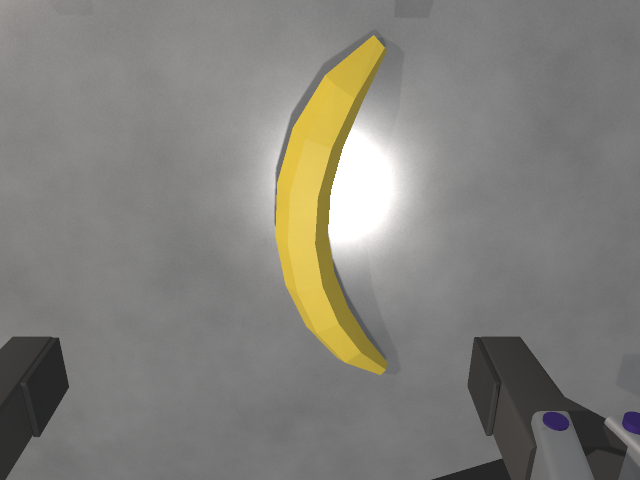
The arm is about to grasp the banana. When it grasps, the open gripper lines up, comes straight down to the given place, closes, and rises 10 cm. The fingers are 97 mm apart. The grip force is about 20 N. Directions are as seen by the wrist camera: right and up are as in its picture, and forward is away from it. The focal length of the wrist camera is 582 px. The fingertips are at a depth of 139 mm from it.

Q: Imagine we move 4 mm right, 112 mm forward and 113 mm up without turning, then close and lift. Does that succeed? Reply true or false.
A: false

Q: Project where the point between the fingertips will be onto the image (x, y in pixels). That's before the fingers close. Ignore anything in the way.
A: (301, 47)

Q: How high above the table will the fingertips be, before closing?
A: 12 mm
